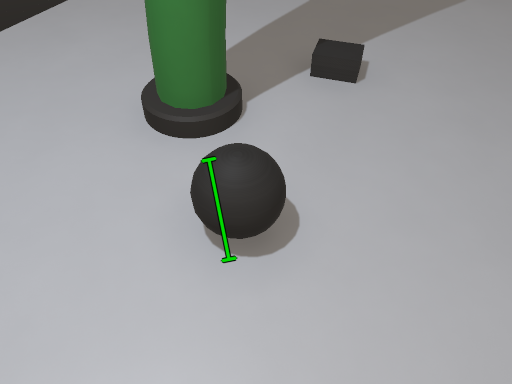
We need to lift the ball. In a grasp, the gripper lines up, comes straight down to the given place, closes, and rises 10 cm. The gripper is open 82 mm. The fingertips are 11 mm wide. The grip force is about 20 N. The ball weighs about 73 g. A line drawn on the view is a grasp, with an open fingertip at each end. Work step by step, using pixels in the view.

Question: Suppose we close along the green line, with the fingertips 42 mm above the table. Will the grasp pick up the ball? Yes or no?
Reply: Open fingertips: [208, 159] and [229, 259]
Way in: a finger hits the ball at [216, 149].
Answer: No
